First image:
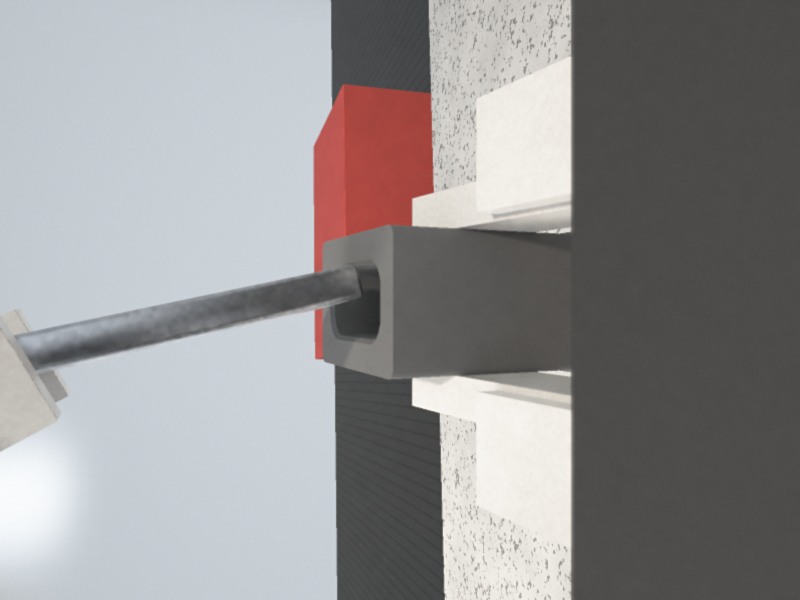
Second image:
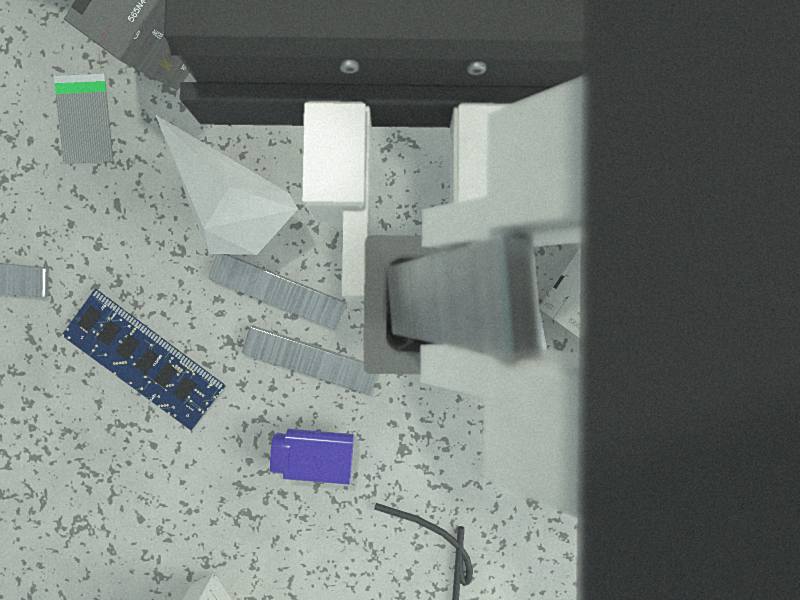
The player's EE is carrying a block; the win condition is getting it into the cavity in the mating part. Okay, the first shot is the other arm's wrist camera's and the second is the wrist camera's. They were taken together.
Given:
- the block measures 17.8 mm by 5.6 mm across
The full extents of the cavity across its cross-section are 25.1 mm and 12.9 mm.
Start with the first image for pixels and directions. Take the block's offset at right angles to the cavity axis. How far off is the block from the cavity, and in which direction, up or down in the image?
2.9 mm up
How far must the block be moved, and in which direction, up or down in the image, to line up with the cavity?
2.9 mm down
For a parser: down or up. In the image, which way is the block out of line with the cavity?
up
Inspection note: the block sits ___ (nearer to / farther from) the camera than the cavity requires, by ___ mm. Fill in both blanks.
Nearer to, 1.2 mm
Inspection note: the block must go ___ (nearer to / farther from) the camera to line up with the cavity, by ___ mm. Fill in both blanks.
Farther from, 1.2 mm
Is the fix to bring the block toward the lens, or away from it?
Away from the lens, 1.2 mm.
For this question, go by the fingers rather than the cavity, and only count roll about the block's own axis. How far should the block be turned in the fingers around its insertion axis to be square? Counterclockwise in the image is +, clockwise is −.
-6°
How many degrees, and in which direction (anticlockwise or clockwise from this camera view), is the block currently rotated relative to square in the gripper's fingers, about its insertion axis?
6°, anticlockwise
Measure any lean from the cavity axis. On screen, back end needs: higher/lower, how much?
Higher, 12°
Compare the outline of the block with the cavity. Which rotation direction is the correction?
Clockwise
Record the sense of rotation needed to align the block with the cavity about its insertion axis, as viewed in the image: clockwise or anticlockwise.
clockwise
